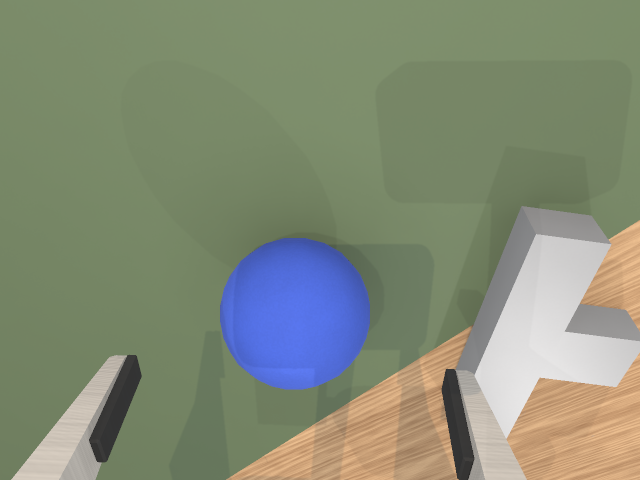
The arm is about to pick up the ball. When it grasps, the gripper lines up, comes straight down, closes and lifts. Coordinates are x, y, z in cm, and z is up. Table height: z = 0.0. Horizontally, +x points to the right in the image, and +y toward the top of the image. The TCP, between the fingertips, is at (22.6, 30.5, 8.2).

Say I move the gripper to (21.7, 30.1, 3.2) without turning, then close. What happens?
A finger catches its edge, and pushes it aside.
